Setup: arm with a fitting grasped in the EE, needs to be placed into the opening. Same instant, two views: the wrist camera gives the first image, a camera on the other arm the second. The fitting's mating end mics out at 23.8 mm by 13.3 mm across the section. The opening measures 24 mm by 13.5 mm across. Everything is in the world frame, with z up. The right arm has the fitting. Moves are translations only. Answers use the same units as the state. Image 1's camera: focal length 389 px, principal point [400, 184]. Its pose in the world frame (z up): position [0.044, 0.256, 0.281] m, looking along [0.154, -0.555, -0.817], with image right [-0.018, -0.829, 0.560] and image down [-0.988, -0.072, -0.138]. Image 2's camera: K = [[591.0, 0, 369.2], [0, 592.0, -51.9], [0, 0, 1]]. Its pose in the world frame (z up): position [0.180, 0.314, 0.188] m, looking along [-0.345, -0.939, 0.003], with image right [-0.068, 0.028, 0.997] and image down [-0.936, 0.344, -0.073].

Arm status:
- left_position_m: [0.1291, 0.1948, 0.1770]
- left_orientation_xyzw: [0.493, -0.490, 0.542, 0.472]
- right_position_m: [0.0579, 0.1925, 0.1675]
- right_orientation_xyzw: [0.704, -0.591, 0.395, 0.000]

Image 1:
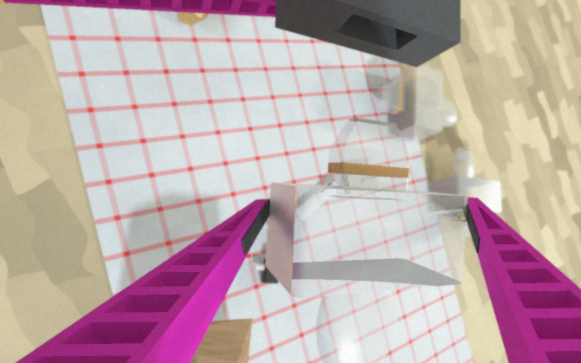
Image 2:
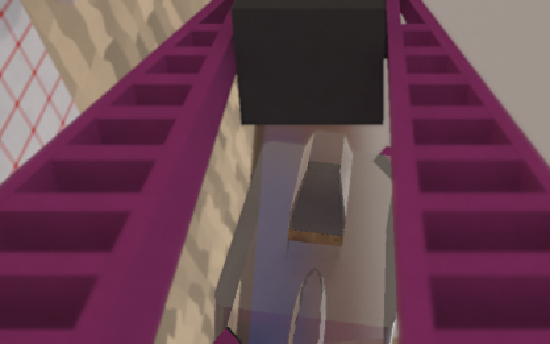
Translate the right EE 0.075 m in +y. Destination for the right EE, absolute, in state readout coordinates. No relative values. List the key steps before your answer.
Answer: Now at [0.0579, 0.1925, 0.1675]
Move by [0.0000, 0.0750, 0.0000]
x: 0.0579 + 0.0000 = 0.0579
y: 0.1925 + 0.0750 = 0.2675
z: 0.1675 + 0.0000 = 0.1675
Final answer: [0.0579, 0.2675, 0.1675]
